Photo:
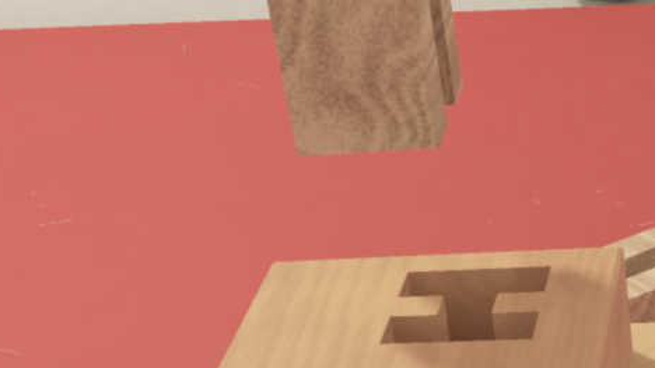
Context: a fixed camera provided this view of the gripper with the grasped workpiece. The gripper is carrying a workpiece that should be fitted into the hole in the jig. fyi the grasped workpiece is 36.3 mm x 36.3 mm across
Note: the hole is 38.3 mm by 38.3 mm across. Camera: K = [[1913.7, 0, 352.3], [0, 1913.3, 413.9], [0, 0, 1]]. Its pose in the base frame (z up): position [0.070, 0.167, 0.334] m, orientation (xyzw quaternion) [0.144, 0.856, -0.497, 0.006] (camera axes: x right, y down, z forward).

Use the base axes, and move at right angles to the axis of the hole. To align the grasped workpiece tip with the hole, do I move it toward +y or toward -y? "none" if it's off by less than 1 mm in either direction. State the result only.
+y
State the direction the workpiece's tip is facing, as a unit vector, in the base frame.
[-0.02, -0.03, -1.00]
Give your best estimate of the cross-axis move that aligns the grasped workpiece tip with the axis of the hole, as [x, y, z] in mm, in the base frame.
[-8.4, 29.5, 0.0]
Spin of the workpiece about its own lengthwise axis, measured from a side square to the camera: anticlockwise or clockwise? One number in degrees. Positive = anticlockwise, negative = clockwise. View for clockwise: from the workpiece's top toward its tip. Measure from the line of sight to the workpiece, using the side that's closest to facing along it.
-15
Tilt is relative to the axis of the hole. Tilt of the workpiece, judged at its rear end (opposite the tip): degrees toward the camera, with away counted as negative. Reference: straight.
2°
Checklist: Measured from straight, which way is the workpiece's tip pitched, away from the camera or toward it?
The tip is pitched 2° away from the camera.
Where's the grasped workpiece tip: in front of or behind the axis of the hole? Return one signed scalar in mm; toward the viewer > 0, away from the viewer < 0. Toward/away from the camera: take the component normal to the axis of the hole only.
-27.1
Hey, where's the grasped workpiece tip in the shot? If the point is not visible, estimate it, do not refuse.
(381, 119)
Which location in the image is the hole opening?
(467, 304)
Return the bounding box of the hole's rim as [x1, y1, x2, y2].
[382, 266, 549, 343]
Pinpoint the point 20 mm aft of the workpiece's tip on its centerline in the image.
(369, 47)
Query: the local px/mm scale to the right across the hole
4.0
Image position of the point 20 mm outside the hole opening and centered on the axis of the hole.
(457, 233)
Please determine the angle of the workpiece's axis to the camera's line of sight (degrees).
66
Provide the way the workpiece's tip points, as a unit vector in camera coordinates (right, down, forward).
[0.16, 0.83, 0.54]
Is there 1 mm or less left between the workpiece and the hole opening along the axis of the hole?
no
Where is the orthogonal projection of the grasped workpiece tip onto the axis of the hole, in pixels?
(445, 152)
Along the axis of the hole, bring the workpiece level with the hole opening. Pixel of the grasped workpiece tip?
(404, 265)
